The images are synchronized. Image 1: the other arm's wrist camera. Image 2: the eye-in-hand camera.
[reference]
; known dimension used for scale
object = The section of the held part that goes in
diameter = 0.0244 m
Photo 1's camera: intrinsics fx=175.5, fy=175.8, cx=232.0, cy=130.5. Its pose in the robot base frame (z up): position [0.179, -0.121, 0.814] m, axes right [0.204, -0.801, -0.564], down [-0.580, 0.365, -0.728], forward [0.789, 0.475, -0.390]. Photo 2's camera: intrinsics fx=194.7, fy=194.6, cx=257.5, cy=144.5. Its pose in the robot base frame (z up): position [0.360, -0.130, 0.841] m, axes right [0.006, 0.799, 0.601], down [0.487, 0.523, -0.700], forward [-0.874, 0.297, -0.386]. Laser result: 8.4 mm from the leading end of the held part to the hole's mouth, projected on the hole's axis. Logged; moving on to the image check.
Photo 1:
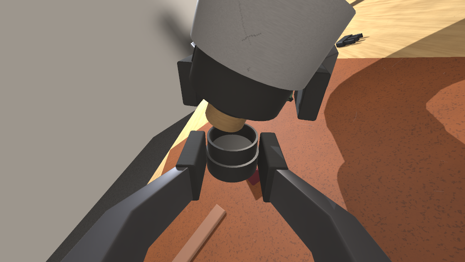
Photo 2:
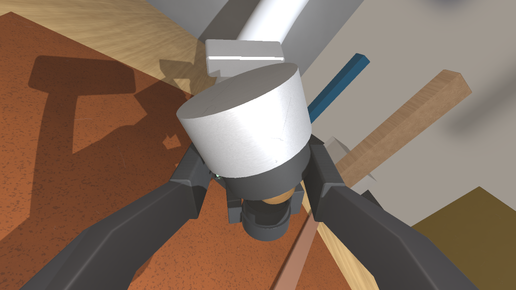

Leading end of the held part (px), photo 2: (277, 189)
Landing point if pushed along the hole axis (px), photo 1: (224, 130)
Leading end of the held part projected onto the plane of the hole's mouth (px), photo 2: (276, 198)
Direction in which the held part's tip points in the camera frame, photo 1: [-0.36, 0.73, 0.58]
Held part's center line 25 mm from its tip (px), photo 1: (240, 82)
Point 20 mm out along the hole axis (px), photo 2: (268, 172)
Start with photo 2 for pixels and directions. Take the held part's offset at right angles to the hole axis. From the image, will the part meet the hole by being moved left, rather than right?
Yes
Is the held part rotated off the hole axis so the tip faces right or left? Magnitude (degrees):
20° right
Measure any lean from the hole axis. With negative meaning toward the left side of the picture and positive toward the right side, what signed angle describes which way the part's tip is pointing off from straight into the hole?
+20°
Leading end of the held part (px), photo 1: (224, 119)
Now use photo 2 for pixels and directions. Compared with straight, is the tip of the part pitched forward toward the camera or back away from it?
The tip is pitched back away from the camera.
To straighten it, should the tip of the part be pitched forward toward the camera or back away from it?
The tip should be pitched forward toward the camera.
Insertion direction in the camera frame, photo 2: [-0.02, 0.86, 0.52]
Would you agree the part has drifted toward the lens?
Yes
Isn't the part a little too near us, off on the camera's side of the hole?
Yes
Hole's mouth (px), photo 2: (266, 195)
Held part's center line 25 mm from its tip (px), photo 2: (264, 159)
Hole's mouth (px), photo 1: (232, 134)
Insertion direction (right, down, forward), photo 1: [-0.02, 0.82, 0.57]
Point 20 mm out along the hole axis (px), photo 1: (233, 104)
